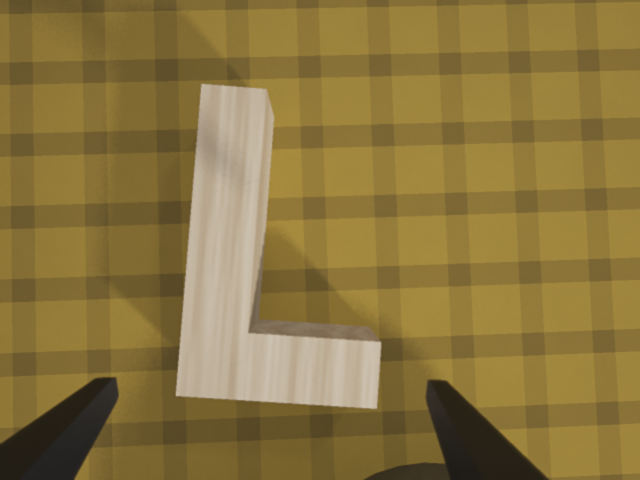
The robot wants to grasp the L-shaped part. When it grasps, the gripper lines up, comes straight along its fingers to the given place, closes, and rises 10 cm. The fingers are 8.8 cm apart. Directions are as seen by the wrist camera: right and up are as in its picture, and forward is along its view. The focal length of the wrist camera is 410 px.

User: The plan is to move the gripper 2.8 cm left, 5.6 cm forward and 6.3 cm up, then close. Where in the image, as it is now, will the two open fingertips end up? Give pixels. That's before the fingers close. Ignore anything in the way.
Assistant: (116, 188) and (326, 192)

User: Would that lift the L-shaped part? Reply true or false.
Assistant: true

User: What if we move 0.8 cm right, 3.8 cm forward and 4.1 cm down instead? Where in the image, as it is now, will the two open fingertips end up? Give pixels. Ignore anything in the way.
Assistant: (189, 459) and (422, 459)

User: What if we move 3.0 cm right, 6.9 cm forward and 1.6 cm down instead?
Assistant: (258, 368) and (451, 369)

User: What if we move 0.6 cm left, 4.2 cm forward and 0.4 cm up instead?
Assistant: (156, 336) and (383, 339)

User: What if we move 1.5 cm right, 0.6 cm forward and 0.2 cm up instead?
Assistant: (178, 371) and (471, 373)

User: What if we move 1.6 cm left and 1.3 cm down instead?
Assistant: (62, 430) and (371, 432)

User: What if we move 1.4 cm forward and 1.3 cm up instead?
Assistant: (138, 330) and (415, 333)
